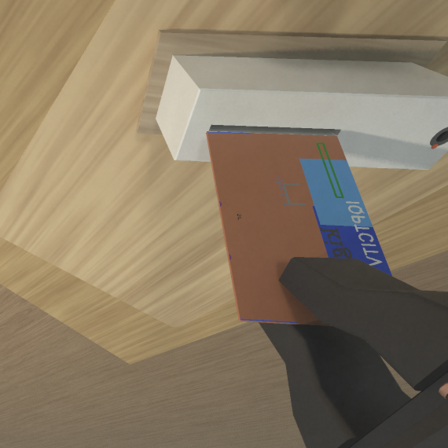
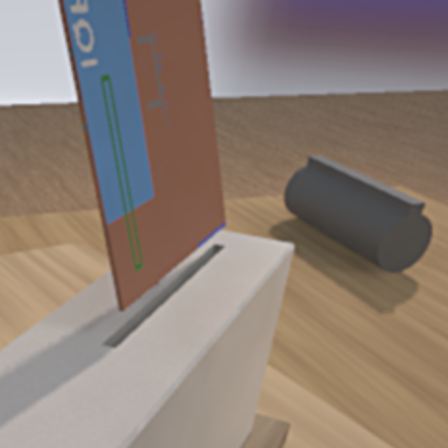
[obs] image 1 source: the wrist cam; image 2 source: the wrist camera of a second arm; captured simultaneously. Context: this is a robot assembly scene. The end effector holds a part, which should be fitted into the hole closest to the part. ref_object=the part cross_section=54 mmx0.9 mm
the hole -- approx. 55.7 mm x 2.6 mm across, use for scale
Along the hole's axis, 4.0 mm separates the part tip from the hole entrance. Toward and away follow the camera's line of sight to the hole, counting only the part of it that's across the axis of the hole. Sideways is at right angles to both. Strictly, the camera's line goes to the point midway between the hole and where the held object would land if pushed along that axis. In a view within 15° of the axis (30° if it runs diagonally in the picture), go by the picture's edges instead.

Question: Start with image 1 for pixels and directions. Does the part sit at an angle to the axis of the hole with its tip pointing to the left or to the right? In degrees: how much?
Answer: Right, 15°

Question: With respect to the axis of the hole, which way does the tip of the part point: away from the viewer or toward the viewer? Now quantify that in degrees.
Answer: Toward, 8°
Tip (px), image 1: (270, 134)
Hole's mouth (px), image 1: (274, 130)
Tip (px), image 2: (180, 262)
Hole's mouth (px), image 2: (172, 287)
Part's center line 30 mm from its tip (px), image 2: (155, 88)
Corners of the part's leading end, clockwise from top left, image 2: (122, 309), (220, 227), (224, 227), (127, 308)
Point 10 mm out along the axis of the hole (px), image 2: (179, 236)
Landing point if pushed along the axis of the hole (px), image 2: (178, 282)
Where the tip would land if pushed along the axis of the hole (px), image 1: (266, 130)
